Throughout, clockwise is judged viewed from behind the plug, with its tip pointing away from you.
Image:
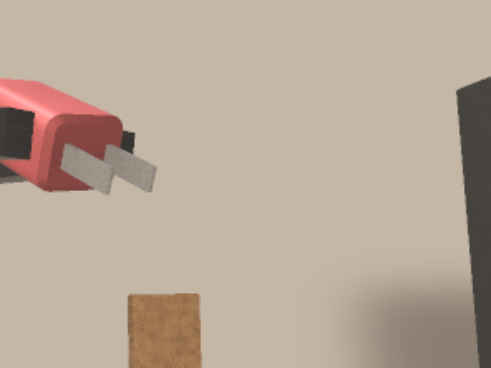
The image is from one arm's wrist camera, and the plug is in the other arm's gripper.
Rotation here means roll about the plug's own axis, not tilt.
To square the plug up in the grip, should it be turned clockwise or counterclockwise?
counterclockwise

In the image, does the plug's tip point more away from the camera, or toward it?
toward
